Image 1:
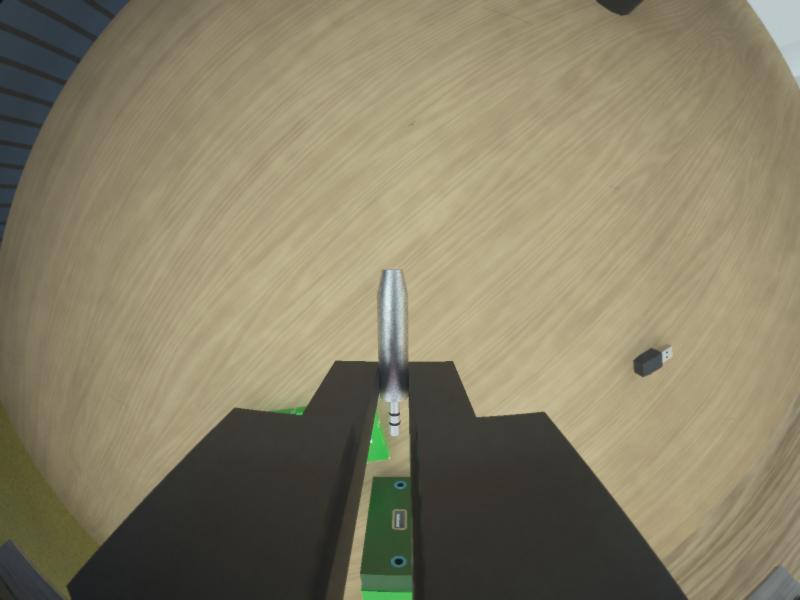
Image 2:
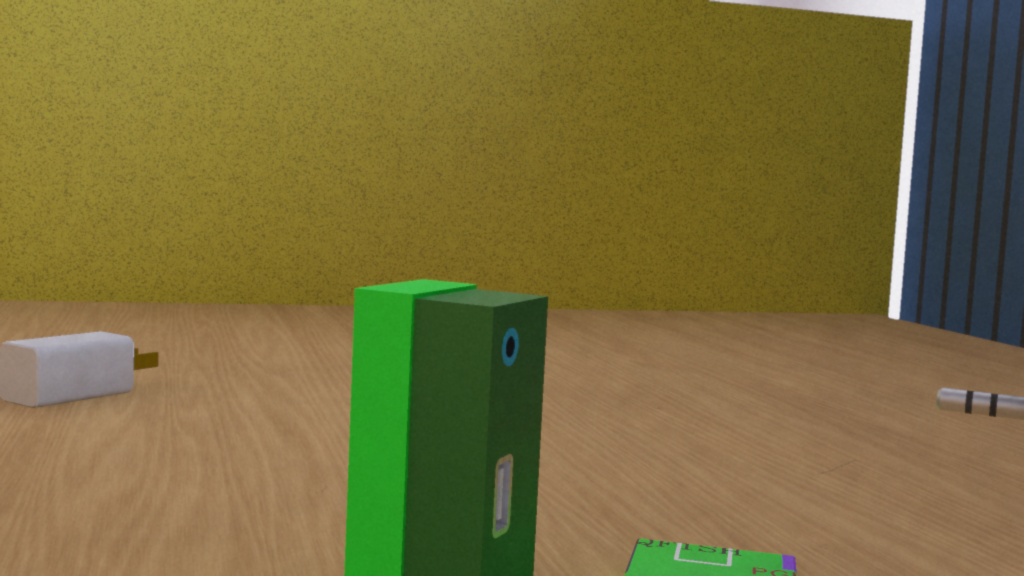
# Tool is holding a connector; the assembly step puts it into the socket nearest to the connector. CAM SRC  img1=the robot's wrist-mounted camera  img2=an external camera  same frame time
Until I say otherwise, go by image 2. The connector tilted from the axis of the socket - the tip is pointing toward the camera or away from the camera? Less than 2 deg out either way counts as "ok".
ok
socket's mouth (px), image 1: (398,561)
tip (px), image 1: (394,434)
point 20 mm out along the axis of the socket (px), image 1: (398,537)
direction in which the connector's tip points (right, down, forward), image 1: [0.01, 0.99, 0.16]
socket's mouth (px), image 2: (510,346)
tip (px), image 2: (937,398)
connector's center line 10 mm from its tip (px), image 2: (1006,406)
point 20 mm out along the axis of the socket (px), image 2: (613,359)
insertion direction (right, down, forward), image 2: [-0.90, -0.09, 0.42]
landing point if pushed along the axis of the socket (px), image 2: (510,347)
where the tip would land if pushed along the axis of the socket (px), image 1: (398,561)
